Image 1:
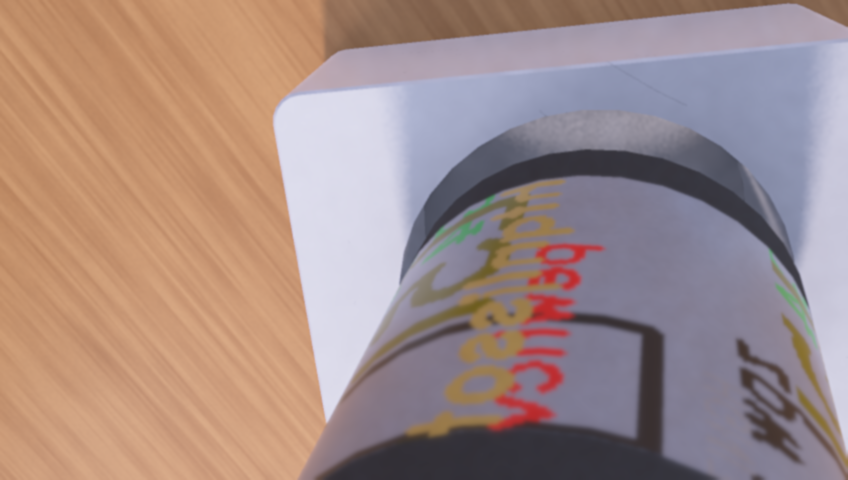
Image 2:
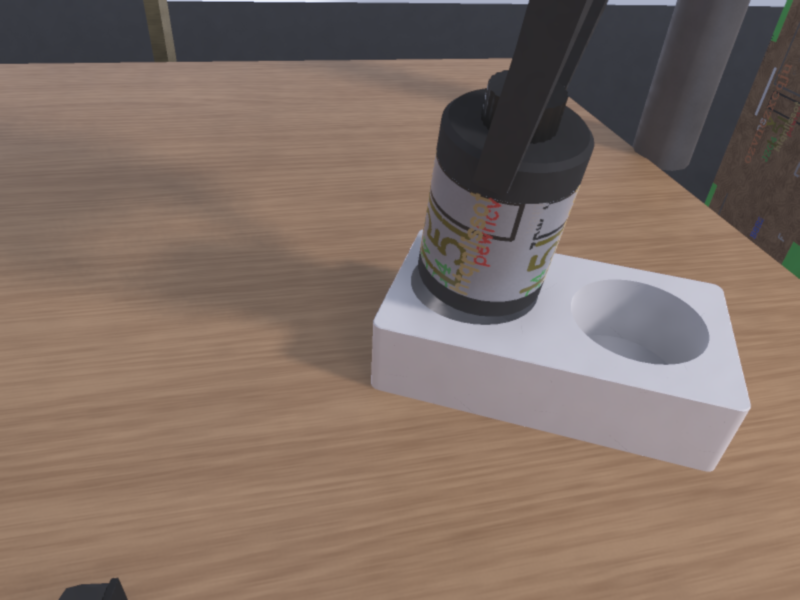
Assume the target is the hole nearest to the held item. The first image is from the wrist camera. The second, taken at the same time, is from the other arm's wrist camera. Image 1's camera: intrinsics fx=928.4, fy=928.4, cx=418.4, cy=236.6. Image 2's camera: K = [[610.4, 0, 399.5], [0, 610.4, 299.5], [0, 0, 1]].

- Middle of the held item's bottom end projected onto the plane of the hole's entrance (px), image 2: [477, 284]
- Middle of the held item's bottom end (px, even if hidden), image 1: [598, 326]
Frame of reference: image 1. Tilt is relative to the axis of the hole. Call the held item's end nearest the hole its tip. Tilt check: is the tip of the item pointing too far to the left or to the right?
right
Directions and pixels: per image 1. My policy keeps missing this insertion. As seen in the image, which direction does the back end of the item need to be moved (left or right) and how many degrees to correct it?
Right, 8 degrees
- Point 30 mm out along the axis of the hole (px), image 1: [608, 420]
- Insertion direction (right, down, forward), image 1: [0.12, -0.36, 0.93]
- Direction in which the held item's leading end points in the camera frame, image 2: [-0.10, 0.69, 0.72]
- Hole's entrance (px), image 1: [592, 301]
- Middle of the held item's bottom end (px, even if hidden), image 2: [479, 273]
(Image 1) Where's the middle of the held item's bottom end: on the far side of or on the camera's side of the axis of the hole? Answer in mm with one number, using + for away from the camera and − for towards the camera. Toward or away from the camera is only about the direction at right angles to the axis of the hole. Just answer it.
1.3
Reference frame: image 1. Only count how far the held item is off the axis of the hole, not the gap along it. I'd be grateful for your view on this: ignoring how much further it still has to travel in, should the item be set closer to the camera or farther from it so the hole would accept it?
closer
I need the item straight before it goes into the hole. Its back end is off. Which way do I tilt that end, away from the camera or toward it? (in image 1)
Toward the camera.
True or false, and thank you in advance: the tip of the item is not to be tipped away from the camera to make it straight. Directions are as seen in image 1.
False
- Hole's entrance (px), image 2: [474, 284]
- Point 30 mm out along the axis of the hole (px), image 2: [484, 221]
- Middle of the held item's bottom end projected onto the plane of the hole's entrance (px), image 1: [596, 309]
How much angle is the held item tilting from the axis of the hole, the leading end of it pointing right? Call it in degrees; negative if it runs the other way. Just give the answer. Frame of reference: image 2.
-4
